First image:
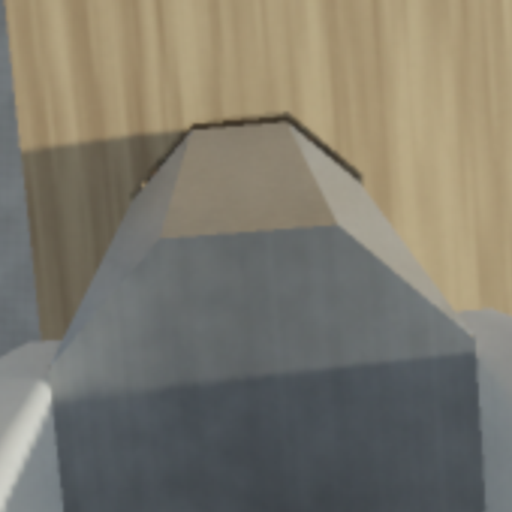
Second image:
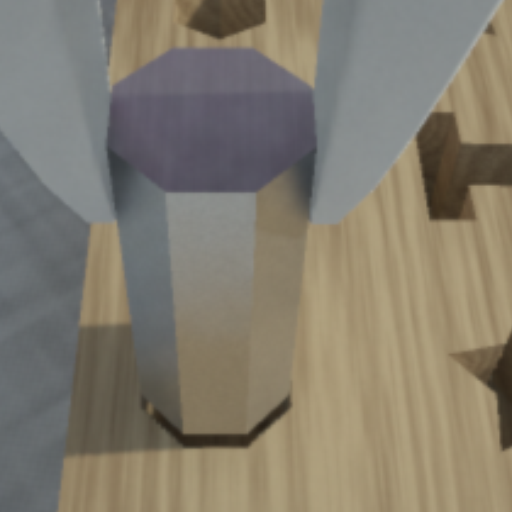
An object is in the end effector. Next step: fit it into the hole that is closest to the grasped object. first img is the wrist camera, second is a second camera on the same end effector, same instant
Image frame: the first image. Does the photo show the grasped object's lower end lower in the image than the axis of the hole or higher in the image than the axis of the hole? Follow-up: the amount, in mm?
0 mm

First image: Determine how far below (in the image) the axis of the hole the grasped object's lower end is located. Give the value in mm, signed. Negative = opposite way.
0
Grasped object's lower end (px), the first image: (248, 238)
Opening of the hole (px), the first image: (249, 230)
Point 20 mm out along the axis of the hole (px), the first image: (253, 280)
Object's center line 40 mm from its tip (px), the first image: (260, 379)
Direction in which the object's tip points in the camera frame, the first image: [0.07, -0.12, 0.99]
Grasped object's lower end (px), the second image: (215, 368)
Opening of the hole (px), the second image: (216, 379)
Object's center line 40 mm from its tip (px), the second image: (213, 177)
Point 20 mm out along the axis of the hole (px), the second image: (215, 300)
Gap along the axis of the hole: 3 mm
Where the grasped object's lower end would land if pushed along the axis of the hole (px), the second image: (215, 380)
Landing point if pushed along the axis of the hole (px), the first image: (248, 231)
